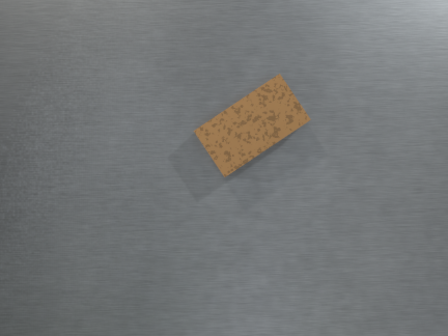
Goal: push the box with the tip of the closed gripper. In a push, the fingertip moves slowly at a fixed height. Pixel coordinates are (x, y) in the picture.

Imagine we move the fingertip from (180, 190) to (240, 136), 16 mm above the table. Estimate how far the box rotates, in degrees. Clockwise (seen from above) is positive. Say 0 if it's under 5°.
0
